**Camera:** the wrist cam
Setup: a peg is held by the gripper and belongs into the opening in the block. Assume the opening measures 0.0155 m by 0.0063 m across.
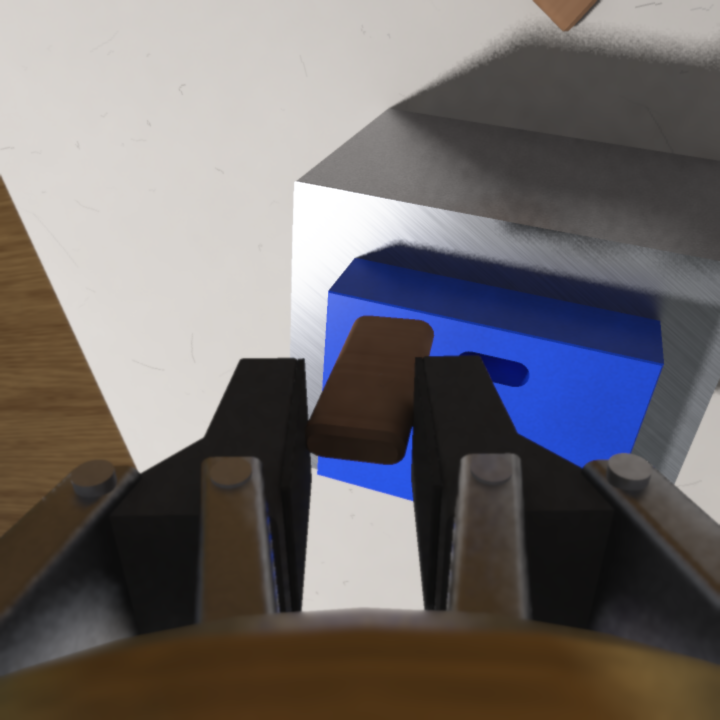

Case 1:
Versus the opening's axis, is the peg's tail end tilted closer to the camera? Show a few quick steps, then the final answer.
Leading end at [393, 329]
30 mm back along its center line: [361, 420]
If it were straight, that would be at [342, 421]
The difference has a component of 7.7 px closer to the camera
At about 5.1 px/mm, that's 7.7 / 5.1 = 1.5 mm
Its tail end leans asin(1.5 / 30) = 3° that way, so its leading end points farther from the camera
Final answer: Yes

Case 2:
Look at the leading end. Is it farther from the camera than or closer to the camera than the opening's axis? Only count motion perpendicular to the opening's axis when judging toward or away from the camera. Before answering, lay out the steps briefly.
Leading end at [393, 329], opening at [492, 369]
Gap along the axis ≈ 16.0 mm
Pushed straight in, it lands at [414, 293]
Its miss has a component of 41.3 px closer to the camera
Scale that way ≈ 4.2 px/mm
Offset = 41.3 / 4.2 = 9.8 mm
Final answer: Closer

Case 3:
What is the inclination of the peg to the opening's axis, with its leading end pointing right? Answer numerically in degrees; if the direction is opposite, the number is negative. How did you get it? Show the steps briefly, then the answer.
Leading end at [393, 329]
30 mm back along its center line: [361, 420]
If it were straight, that would be at [342, 421]
The difference has a component of 18.5 px right
At about 6.59 px/mm, that's 18.5 / 6.59 = 2.8 mm
Its tail end leans asin(2.8 / 30) = 5° that way, so its leading end points left
Final answer: -5

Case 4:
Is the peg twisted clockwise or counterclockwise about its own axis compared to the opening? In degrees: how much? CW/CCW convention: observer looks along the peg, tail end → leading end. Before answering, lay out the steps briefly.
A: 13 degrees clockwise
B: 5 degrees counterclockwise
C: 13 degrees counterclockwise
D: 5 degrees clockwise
Across its leading end, its midline runs from [359, 326] to [428, 332]
Matched to the opening, that would run from [359, 323] to [428, 335]
So it's rolled about 5° counterclockwise
Final answer: B

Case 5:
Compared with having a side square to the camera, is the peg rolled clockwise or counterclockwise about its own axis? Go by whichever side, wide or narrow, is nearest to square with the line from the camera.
Counterclockwise
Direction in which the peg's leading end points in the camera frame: [0.20, -0.49, 0.85]
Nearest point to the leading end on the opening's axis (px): [479, 412]
